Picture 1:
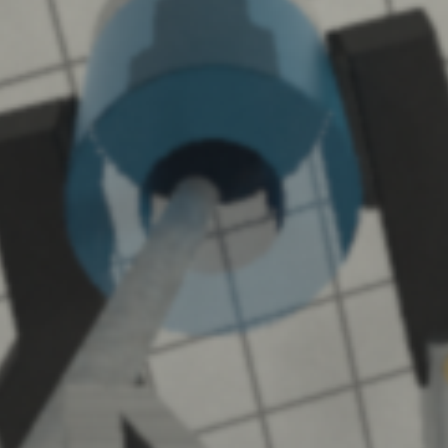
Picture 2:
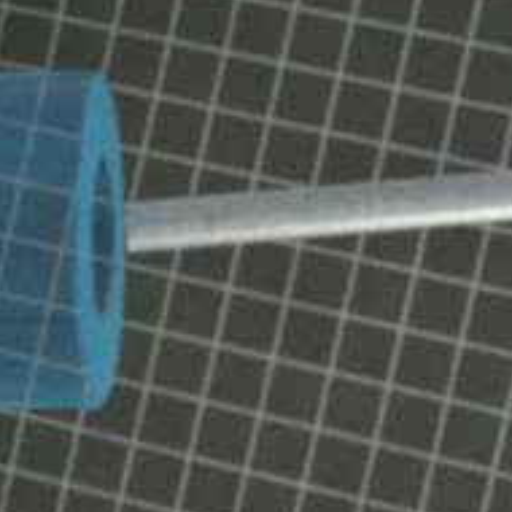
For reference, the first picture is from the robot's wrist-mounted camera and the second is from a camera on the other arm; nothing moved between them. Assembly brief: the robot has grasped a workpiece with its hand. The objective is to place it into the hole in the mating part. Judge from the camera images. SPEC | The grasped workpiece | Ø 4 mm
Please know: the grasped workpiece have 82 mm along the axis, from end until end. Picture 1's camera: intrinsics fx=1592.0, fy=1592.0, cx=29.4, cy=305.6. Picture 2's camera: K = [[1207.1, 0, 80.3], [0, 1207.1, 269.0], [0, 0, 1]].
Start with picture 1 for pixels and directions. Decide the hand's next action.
Tilt the workpiece's rear end 7.0° to the right and 9.7° further from the camera, pivoting on its tip. Then push it straight in.
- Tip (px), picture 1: (196, 199)
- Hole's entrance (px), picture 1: (211, 207)
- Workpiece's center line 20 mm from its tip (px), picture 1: (164, 258)
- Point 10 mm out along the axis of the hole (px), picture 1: (213, 253)
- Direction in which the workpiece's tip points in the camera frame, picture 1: [0.22, -0.29, 0.93]
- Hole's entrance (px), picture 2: (103, 239)
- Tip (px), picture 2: (125, 227)
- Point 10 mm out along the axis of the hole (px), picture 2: (229, 239)
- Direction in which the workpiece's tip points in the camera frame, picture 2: [-1.00, 0.08, -0.03]
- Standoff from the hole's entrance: 2 mm
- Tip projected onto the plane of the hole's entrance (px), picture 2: (106, 227)
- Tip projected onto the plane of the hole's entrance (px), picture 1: (196, 192)
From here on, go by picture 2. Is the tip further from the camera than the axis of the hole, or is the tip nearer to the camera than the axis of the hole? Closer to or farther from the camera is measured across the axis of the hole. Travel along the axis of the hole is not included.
Further
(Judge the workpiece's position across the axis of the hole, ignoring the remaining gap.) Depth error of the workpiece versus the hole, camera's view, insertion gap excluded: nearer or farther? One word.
farther
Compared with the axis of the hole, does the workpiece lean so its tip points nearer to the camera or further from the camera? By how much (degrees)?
11.1° nearer
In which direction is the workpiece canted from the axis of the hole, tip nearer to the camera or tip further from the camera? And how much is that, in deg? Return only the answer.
11.1° nearer
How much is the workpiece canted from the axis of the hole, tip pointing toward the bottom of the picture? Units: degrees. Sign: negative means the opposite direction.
4.5
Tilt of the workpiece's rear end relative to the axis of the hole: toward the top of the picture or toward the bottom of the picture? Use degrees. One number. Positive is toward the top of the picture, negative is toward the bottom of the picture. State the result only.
4.5
